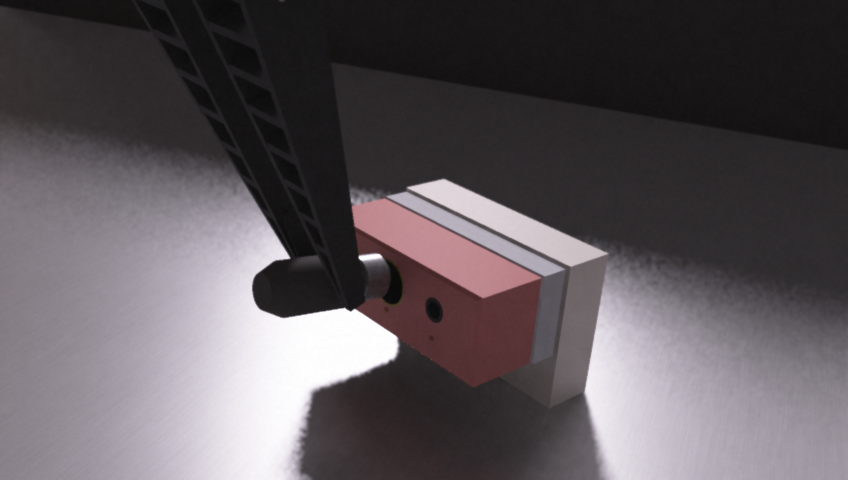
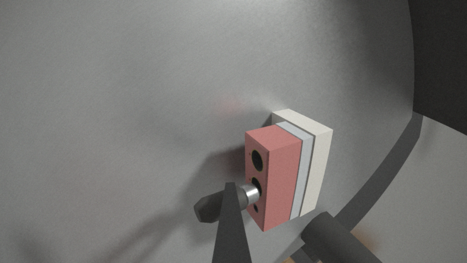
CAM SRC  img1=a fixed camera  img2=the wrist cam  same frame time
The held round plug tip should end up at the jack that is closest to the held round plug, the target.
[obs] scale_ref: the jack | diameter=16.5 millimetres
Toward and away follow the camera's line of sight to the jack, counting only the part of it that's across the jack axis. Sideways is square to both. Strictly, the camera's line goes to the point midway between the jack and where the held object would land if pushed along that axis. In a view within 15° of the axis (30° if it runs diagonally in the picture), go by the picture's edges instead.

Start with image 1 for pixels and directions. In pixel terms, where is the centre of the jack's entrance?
[388, 282]
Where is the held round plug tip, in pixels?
[381, 275]
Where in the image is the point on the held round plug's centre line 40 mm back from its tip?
[284, 288]
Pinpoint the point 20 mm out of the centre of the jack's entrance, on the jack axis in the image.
[343, 296]
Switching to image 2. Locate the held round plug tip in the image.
[255, 191]
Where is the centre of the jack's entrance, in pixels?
[256, 186]
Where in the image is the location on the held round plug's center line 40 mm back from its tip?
[208, 209]
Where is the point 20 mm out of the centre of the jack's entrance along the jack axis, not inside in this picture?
[233, 194]
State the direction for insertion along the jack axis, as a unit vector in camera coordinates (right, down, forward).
[0.91, -0.21, 0.36]
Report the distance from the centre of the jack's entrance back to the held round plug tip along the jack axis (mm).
3.5 mm
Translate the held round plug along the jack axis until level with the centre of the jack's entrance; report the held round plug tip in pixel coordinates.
[258, 189]
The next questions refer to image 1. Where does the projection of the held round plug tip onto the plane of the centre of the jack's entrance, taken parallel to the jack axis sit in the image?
[388, 272]
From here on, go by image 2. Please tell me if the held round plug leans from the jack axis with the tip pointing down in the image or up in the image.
up
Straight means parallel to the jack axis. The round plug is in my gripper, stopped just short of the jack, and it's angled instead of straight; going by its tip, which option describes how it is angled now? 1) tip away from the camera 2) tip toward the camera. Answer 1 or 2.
1
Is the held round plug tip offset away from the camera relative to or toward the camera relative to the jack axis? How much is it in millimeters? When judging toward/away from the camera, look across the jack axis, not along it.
toward, 2.8 mm
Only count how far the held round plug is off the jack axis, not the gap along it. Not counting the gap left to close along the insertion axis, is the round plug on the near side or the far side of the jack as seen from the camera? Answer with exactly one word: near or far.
near
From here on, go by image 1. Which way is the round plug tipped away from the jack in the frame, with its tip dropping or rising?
dropping
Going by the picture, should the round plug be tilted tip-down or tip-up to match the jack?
tip-up
